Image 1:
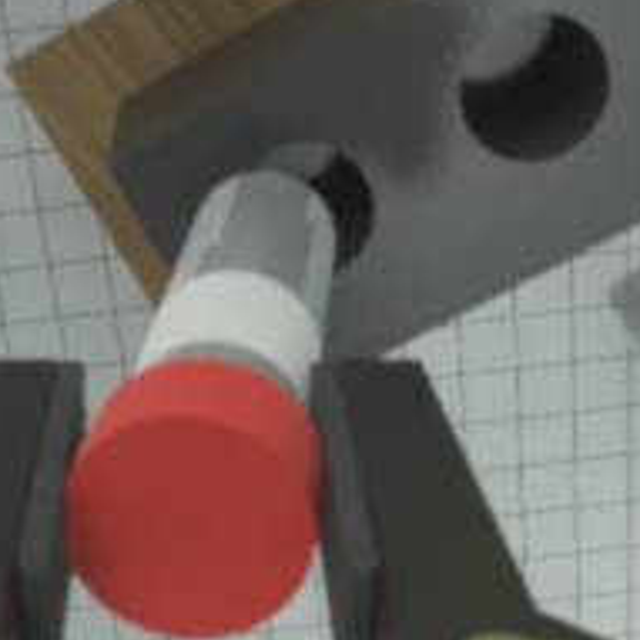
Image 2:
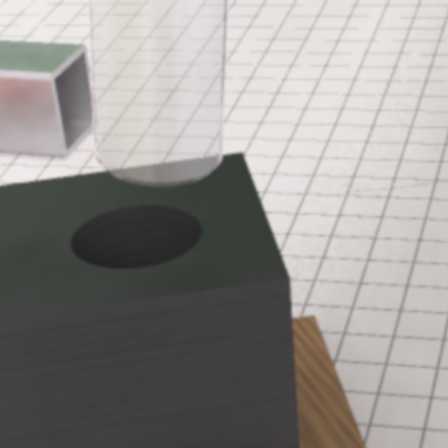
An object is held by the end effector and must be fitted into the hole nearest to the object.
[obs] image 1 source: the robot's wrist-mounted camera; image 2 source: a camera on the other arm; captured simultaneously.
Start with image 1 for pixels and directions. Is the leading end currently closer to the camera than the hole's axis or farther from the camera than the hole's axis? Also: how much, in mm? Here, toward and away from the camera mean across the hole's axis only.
closer, 1.7 mm

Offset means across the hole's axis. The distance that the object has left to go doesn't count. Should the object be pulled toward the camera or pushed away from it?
pushed

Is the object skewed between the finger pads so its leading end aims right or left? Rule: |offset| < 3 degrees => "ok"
right

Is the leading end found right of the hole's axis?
no

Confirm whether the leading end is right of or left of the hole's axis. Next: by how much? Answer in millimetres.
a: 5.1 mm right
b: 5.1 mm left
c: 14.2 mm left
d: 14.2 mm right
b

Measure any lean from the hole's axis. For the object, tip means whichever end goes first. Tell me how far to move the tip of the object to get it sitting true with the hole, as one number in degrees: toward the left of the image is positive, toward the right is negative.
7°

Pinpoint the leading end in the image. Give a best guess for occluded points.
x=264, y=238

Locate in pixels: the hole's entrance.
x=302, y=214

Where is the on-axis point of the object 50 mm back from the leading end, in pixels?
x=217, y=416

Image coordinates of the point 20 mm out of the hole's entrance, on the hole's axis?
x=313, y=265

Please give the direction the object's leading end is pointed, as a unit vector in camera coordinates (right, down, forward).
[0.12, -0.45, 0.88]

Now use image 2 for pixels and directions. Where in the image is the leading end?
x=158, y=158

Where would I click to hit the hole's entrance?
x=136, y=236

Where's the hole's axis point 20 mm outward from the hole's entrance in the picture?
x=115, y=94

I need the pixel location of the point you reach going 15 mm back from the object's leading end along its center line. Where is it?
x=158, y=43

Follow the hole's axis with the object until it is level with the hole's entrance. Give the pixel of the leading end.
x=169, y=242

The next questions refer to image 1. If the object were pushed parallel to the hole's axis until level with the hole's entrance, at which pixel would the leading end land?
x=260, y=208

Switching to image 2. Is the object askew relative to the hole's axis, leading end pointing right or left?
left
